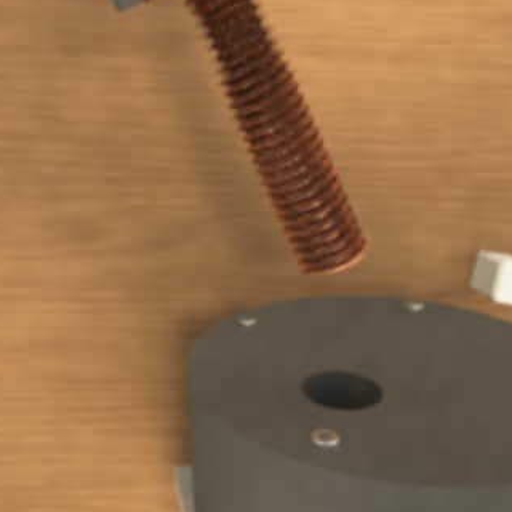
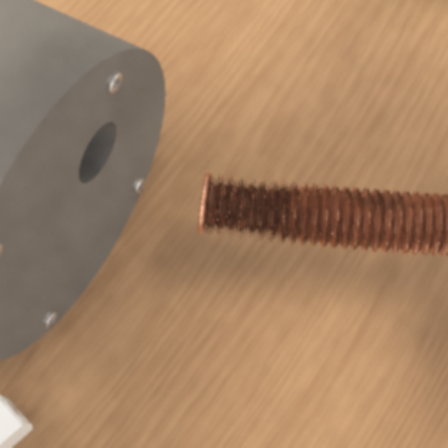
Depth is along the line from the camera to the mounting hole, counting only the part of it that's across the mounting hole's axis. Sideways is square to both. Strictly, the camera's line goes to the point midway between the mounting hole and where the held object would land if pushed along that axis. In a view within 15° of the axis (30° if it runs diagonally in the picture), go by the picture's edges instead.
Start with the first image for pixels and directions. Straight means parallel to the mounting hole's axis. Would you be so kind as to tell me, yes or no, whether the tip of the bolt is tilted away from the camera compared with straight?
Yes
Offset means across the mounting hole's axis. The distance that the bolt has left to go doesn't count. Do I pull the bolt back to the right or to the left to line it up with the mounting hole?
right
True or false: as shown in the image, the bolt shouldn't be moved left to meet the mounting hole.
True
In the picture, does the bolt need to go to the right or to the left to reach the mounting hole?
It needs to go to the right.
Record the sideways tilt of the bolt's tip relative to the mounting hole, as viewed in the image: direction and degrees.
Right, 20°
